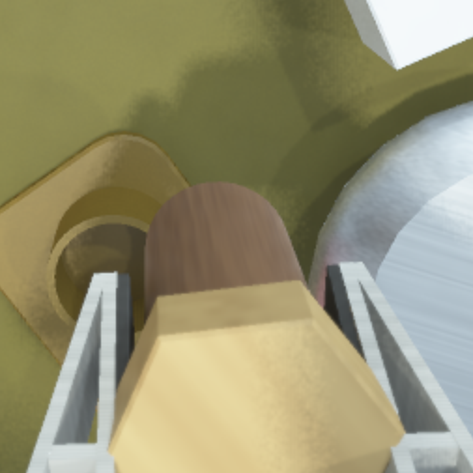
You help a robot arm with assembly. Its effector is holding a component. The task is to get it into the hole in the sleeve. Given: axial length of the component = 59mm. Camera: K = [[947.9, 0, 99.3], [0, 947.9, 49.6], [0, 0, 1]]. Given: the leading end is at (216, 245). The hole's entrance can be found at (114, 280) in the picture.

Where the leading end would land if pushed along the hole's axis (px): (206, 191)
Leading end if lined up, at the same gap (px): (108, 347)
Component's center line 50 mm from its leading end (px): (244, 405)
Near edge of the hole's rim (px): (112, 223)
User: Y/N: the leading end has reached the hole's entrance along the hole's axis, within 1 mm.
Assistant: No
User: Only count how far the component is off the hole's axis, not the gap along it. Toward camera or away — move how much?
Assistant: 18.9 mm away from the camera.
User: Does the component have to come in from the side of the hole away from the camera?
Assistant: No
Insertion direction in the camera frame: [0.05, -0.19, 0.98]
